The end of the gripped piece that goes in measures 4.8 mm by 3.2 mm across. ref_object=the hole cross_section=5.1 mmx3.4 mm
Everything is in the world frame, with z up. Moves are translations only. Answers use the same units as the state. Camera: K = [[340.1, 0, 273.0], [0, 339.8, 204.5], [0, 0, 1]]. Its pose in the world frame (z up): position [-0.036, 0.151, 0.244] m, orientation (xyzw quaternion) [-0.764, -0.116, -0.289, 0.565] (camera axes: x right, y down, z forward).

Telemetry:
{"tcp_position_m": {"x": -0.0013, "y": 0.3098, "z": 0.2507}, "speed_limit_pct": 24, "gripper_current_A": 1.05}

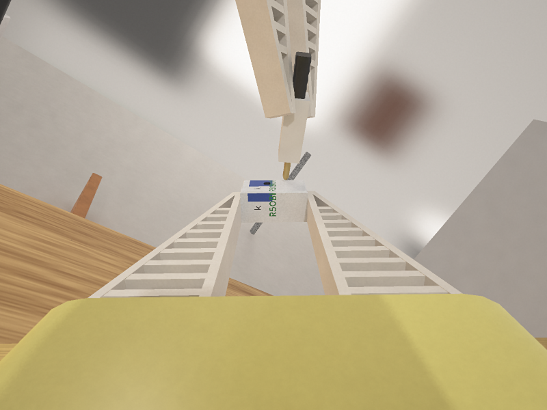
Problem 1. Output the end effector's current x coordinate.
-0.0013
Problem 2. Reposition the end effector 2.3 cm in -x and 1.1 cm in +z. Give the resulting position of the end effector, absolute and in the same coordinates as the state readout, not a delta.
{"x": -0.0243, "y": 0.3098, "z": 0.2617}
